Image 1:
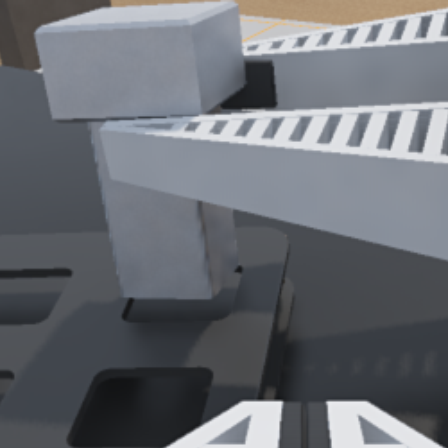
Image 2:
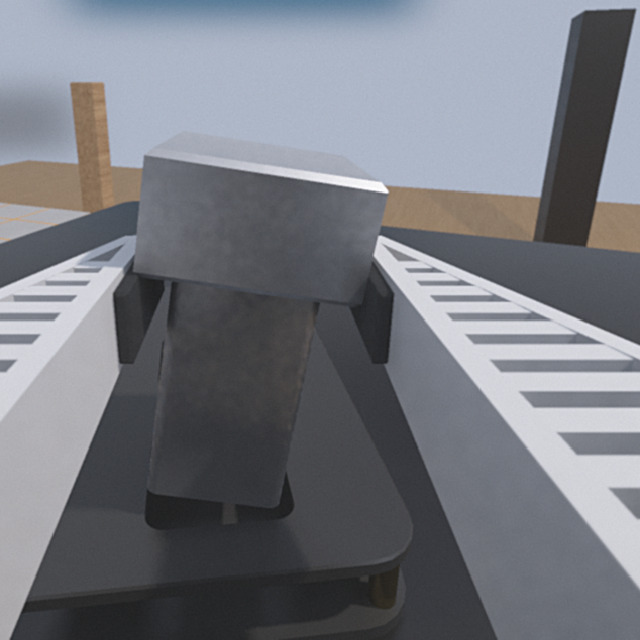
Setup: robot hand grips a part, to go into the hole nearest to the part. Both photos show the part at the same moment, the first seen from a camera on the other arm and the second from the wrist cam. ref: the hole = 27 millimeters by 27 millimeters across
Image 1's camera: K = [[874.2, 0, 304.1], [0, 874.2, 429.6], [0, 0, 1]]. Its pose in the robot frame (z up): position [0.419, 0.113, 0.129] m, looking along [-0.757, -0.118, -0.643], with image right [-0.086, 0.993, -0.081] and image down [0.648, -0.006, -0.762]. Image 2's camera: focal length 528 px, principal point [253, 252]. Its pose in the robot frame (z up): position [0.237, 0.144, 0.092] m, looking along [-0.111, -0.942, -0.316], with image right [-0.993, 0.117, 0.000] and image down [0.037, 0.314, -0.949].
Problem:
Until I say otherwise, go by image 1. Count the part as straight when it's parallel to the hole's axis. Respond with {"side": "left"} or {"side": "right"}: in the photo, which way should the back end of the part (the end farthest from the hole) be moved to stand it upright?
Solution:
{"side": "left"}
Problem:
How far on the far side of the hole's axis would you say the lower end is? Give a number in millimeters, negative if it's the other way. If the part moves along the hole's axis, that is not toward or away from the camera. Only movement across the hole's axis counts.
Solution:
0.0
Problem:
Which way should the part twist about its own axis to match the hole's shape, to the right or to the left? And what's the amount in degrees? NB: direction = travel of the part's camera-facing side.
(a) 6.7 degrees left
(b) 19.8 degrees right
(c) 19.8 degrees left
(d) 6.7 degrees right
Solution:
d
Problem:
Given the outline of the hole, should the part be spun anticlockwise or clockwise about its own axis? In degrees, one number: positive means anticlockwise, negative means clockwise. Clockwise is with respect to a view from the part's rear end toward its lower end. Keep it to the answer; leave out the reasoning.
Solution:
6.7
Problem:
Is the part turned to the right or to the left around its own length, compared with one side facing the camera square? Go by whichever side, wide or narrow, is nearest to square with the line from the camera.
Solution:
left
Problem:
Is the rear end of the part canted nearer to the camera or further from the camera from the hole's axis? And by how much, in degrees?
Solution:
further, 8.6 degrees
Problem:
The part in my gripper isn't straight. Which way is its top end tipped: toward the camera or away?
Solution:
Away from the camera.
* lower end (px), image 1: [181, 279]
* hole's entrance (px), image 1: [183, 291]
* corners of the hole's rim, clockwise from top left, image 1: [143, 265], [244, 262], [228, 320], [118, 322]
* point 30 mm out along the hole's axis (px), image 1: [161, 177]
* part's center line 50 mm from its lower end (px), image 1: [148, 62]
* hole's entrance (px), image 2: [217, 470]
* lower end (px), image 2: [217, 456]
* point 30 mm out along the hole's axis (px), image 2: [213, 334]
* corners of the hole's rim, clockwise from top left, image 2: [152, 432], [274, 423], [297, 517], [143, 532]
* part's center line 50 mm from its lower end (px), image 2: [256, 210]
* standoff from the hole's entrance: 3.4 mm
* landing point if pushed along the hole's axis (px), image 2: [217, 470]
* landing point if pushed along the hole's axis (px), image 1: [183, 291]
